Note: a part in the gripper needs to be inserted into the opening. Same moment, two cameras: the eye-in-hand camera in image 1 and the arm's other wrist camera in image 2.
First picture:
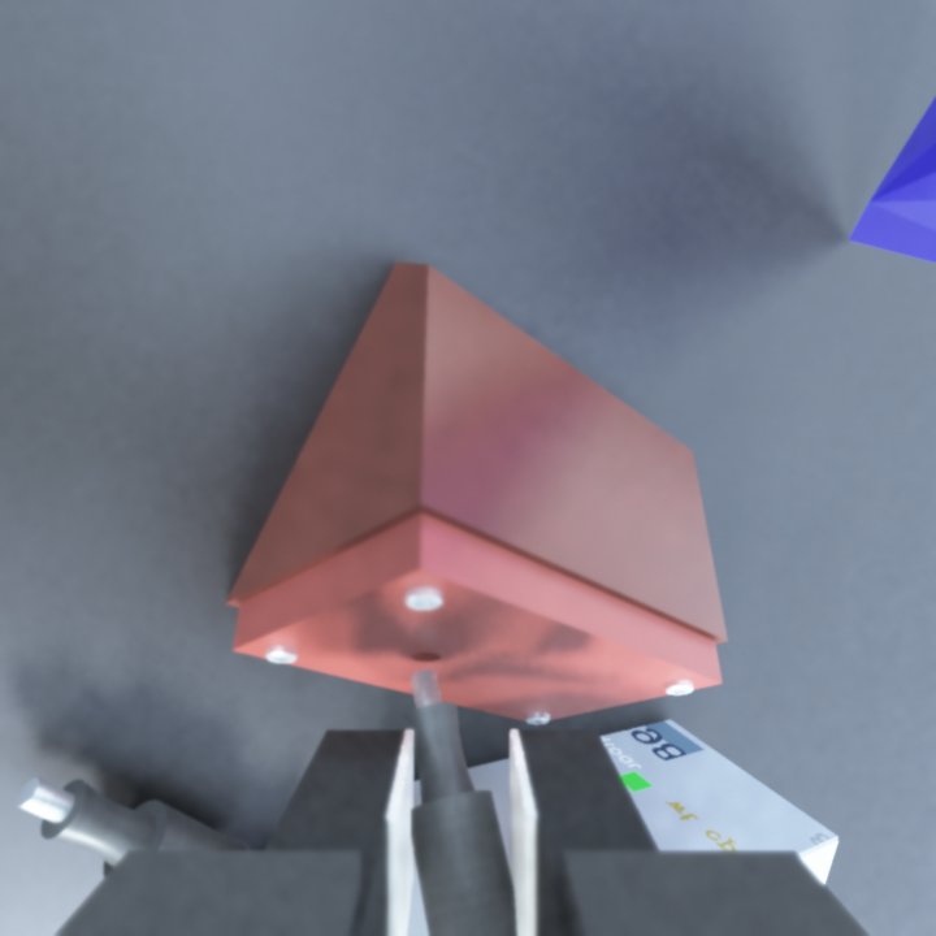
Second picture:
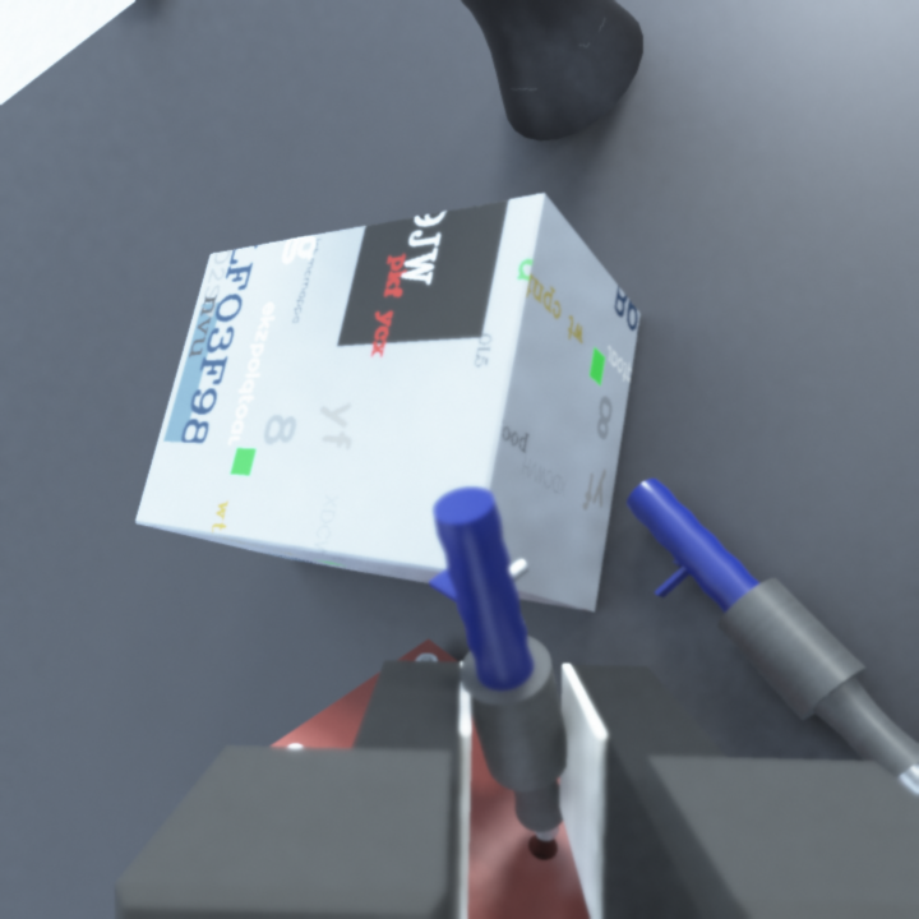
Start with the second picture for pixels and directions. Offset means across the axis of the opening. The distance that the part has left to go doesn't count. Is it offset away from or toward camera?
Away
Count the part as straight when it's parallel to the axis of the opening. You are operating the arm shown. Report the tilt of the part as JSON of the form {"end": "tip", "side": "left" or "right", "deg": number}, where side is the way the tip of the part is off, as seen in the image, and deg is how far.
{"end": "tip", "side": "right", "deg": 12.8}
